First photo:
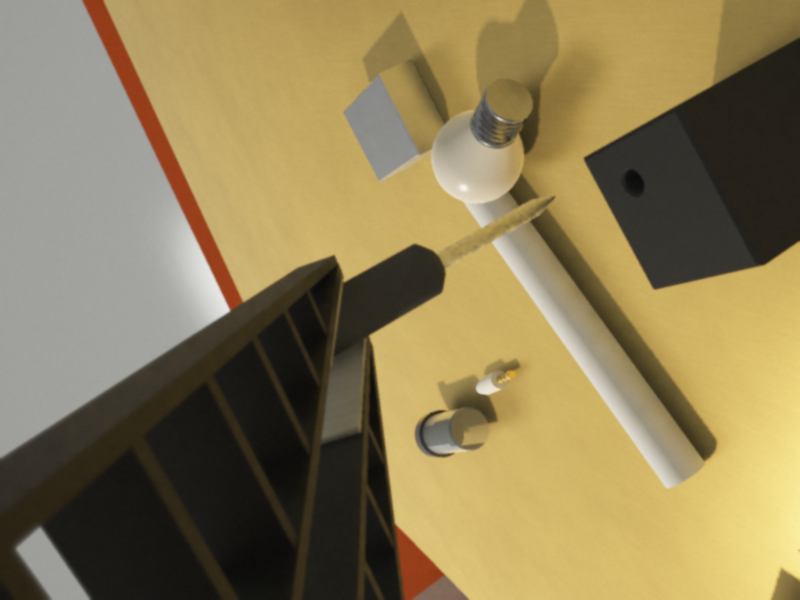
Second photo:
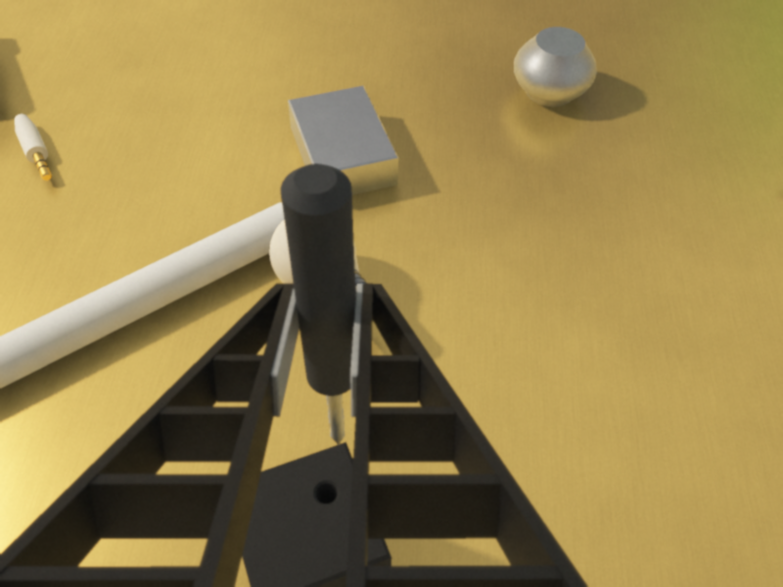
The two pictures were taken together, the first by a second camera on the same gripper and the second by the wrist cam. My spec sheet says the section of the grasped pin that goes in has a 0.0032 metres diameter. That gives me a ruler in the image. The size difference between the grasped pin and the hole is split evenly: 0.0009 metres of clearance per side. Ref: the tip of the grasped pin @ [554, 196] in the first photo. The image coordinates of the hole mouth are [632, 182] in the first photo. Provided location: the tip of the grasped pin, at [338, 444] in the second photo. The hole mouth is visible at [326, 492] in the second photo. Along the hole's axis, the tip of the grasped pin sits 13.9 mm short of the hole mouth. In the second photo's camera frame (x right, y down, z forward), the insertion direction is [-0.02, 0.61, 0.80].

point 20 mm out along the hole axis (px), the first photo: [552, 229]
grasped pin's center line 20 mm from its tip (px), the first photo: [469, 244]
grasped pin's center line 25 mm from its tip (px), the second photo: [333, 385]
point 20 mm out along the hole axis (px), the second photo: [321, 453]
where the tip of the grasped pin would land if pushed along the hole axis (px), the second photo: [340, 471]
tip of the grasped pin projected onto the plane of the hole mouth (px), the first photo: [608, 165]
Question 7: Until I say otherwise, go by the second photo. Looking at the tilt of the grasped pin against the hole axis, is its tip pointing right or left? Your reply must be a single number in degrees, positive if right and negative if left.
0
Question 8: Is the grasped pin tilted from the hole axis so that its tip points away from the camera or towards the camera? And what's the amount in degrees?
0°
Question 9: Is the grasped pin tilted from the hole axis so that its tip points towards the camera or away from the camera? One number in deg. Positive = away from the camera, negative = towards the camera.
0
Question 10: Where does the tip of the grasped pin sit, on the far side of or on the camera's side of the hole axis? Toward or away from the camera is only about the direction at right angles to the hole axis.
far side
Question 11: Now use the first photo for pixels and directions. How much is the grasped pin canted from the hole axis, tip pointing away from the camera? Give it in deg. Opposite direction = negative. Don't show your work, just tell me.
0
